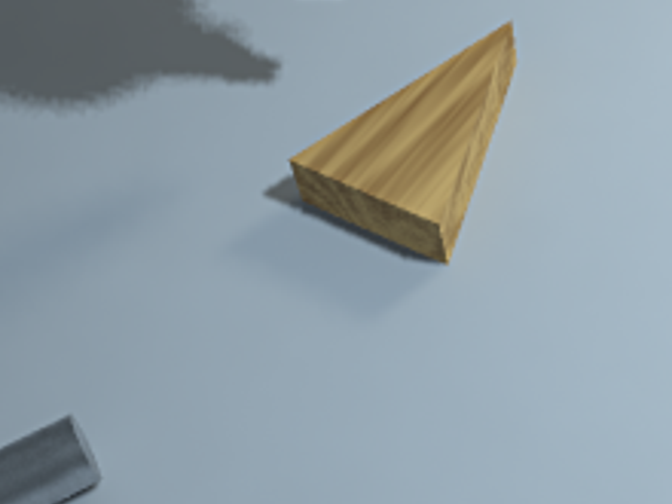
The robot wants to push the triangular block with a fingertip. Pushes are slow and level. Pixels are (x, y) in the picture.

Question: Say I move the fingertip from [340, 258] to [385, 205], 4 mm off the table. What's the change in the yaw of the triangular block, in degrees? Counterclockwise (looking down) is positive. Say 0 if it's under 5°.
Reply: 0
